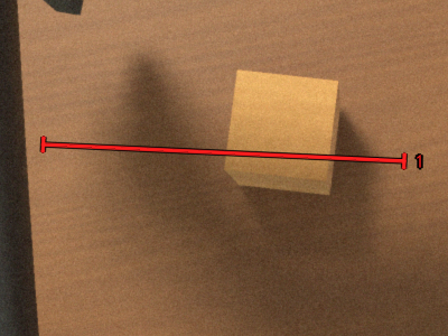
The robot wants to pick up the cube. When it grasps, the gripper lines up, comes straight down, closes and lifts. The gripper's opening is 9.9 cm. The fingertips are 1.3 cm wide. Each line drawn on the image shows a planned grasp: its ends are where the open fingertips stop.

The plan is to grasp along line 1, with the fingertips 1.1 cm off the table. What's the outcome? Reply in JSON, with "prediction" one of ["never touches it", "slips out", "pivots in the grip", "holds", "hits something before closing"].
{"prediction": "holds"}
